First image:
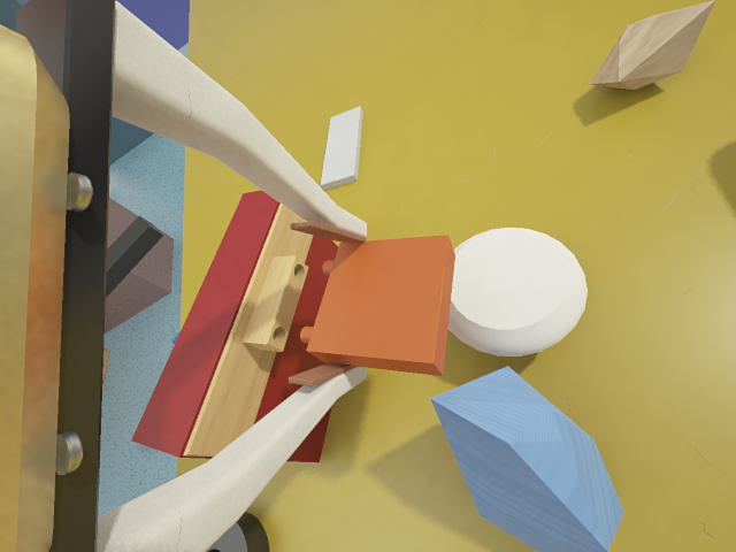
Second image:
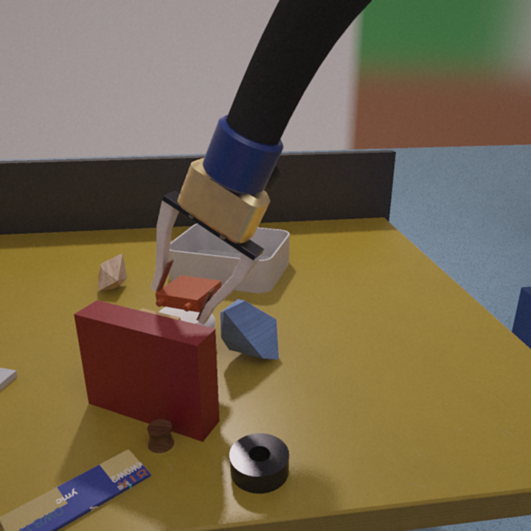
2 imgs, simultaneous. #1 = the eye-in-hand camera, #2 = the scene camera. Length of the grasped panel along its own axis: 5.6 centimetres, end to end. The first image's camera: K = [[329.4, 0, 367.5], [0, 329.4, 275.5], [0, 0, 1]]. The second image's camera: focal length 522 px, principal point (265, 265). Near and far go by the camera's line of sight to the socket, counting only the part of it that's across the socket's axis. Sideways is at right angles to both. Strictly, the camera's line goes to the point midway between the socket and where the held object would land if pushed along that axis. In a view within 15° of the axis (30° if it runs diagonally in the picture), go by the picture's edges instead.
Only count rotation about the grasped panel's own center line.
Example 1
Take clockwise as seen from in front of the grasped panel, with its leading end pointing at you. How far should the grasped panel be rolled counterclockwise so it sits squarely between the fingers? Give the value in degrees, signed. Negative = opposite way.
-29
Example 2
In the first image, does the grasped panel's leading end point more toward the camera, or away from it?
Away
